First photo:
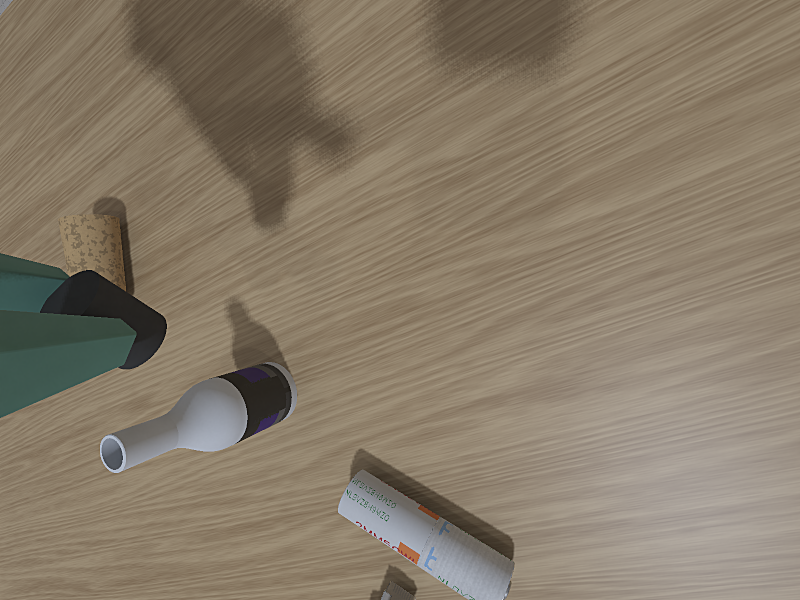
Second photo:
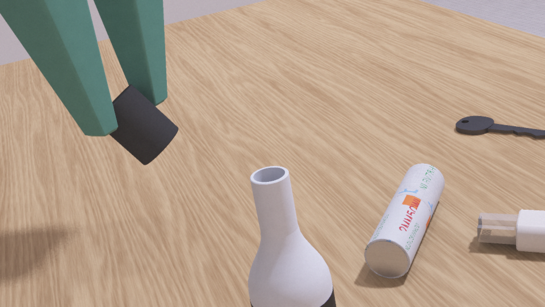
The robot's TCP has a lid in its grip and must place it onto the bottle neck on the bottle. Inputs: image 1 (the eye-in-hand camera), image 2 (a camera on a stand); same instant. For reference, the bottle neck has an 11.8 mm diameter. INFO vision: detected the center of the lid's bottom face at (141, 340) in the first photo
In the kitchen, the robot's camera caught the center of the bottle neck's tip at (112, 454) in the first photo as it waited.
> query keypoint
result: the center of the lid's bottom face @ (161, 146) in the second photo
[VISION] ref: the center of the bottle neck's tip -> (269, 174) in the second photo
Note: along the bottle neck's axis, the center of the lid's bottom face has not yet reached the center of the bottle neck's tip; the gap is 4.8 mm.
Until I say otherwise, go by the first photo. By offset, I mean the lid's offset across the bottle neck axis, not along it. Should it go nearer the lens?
No
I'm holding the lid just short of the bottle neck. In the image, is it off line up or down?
up
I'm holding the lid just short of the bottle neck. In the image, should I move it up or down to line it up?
down
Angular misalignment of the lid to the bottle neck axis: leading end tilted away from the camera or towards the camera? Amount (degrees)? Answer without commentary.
Away, 12 degrees
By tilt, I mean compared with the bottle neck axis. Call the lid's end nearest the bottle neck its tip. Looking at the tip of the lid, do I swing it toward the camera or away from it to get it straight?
Toward
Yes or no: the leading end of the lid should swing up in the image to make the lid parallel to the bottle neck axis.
Yes
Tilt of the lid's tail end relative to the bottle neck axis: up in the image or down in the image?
Up
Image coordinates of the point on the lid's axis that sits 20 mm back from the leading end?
(72, 302)
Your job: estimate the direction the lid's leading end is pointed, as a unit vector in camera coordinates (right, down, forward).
[0.33, 0.51, 0.79]
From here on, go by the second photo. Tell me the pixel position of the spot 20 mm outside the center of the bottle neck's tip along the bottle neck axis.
(257, 112)
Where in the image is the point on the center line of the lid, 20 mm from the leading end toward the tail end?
(115, 105)
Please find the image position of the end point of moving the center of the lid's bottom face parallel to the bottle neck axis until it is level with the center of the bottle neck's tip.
(164, 159)
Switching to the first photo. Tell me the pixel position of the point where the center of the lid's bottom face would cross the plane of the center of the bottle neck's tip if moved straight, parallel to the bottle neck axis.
(157, 338)
